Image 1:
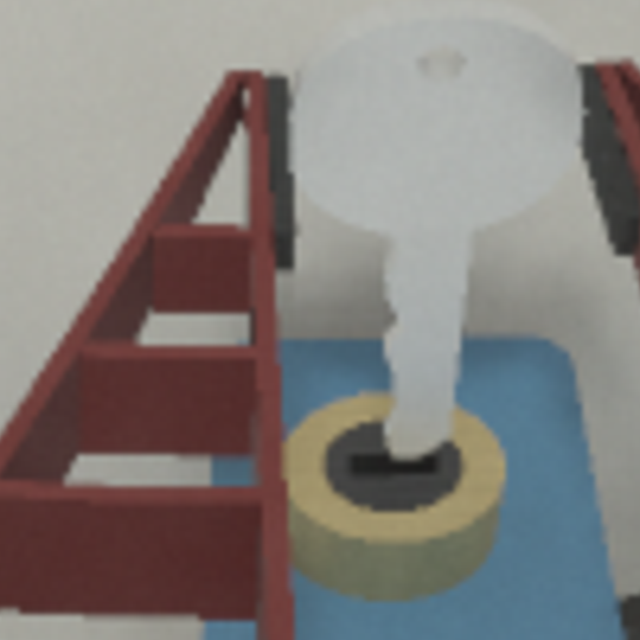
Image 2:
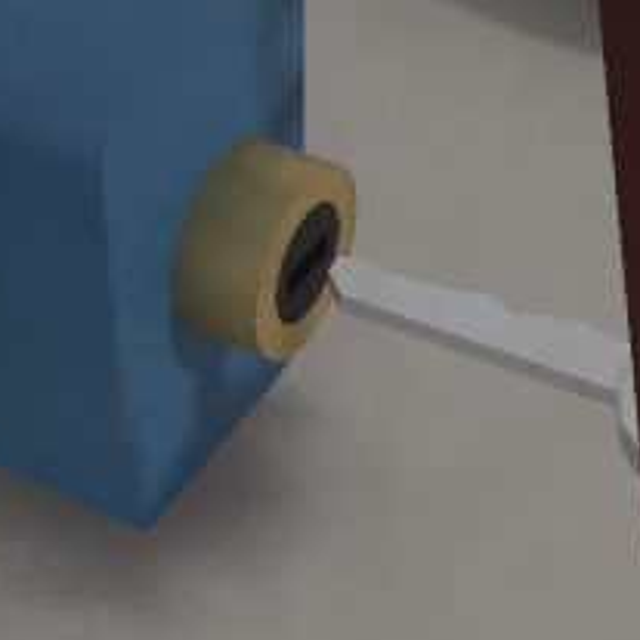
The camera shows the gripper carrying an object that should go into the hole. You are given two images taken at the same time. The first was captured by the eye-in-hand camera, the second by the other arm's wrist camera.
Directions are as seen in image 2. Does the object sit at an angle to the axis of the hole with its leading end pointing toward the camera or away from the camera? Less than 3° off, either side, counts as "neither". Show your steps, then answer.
If it were straight, the object would be seen about 69° from end-on
It's seen about 69° from end-on
Its rear end leans 69 - 69 = 0°
So: neither
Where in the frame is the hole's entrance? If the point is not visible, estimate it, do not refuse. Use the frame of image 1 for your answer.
[392, 465]
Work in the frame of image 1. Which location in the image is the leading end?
[405, 450]
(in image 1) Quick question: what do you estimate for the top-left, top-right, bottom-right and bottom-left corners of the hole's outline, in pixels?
[347, 454], [436, 453], [438, 474], [348, 475]
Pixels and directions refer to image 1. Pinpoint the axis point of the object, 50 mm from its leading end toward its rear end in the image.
[437, 83]
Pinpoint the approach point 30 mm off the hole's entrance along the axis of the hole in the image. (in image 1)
[411, 265]
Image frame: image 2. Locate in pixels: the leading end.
[333, 271]
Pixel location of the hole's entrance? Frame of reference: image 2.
[307, 263]
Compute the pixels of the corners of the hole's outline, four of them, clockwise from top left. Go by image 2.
[328, 229], [327, 252], [287, 297], [287, 275]
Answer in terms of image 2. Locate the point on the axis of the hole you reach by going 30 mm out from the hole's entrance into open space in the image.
[571, 354]
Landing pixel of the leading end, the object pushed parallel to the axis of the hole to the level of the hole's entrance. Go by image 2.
[303, 260]
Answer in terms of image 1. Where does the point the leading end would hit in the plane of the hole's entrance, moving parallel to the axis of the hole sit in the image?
[402, 471]
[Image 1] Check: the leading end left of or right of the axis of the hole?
right
